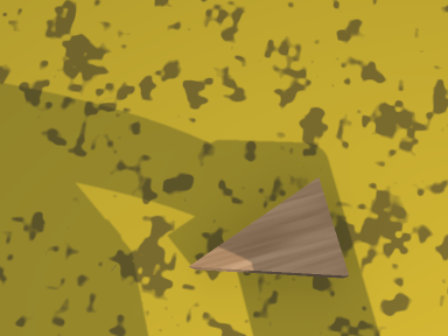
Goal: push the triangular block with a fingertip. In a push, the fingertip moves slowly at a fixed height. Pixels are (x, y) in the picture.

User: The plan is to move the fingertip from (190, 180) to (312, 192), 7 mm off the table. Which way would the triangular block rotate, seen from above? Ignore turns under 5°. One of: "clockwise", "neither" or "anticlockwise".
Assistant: clockwise
